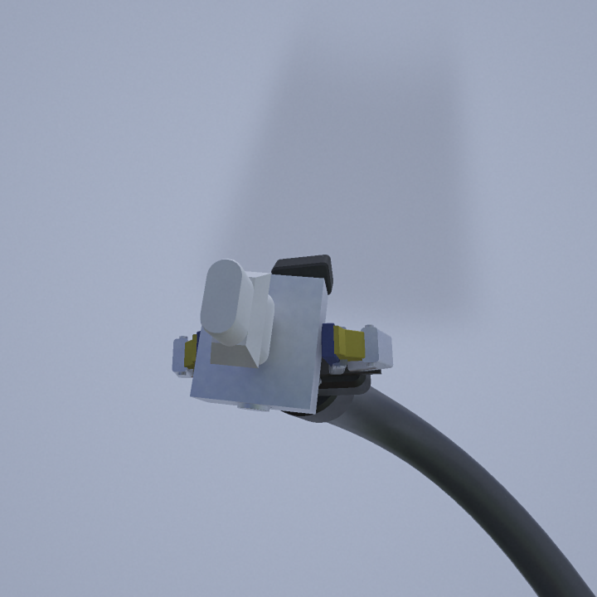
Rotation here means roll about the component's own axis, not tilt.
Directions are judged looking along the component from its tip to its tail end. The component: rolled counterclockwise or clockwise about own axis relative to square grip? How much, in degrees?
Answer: Clockwise, 8°

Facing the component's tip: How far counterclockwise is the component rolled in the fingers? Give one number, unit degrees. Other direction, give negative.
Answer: -8

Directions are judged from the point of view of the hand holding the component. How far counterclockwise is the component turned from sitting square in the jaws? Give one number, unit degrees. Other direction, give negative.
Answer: 8

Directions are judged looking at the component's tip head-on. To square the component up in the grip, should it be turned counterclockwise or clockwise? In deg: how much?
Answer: Counterclockwise, 8°
